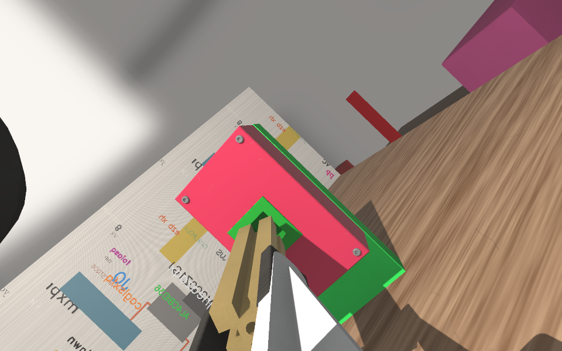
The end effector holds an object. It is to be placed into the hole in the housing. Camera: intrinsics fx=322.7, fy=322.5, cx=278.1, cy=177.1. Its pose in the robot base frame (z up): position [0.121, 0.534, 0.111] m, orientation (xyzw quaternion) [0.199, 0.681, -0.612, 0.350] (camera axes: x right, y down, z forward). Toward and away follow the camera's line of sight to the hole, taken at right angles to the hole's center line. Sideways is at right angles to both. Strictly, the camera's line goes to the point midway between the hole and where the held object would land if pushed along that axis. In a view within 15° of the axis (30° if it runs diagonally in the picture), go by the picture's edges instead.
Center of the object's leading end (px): x=261, y=237
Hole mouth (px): x=263, y=234
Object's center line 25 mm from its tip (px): x=260, y=252
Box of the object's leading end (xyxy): [239, 215, 284, 259]
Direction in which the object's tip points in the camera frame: [-0.02, -0.12, 0.99]
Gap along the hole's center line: 12.1 mm
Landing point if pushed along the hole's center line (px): x=266, y=230

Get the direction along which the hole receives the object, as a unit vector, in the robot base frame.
[0.00, -1.00, 0.00]

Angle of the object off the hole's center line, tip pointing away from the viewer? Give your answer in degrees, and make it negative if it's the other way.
+8

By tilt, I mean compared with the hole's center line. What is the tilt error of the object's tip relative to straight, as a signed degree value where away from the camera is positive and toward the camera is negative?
+8°

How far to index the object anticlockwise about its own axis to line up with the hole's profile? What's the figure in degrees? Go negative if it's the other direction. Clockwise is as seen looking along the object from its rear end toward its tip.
+24

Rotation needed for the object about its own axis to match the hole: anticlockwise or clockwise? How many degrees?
Anticlockwise, 24 degrees

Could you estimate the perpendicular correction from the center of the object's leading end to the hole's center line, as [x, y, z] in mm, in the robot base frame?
[2.5, 0.0, -0.6]

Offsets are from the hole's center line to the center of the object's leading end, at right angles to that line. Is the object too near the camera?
Yes

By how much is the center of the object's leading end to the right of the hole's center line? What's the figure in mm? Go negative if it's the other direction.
0.0

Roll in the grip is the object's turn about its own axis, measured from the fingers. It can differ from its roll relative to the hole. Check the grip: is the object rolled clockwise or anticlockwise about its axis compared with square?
Clockwise

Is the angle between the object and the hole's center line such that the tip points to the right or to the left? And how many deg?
Left, 7 degrees
